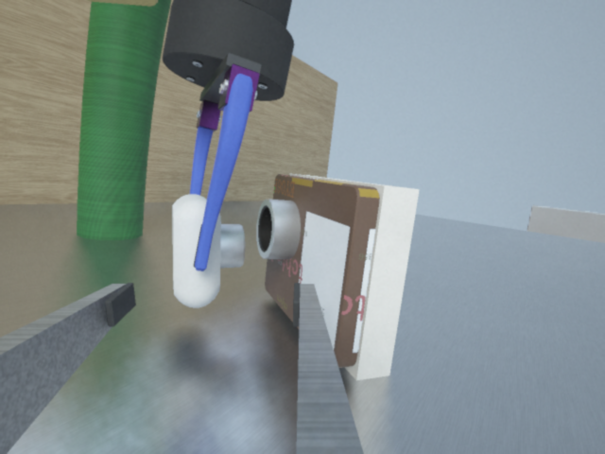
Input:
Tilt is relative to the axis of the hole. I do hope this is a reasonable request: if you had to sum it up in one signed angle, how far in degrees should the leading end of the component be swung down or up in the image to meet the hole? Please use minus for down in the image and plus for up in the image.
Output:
-3°
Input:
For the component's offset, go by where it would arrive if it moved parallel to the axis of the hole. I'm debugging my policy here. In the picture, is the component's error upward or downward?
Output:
Downward
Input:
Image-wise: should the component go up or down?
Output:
Up
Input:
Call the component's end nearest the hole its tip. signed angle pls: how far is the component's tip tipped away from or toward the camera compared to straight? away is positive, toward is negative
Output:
-3°
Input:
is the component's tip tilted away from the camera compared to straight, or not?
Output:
no
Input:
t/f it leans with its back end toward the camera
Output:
false
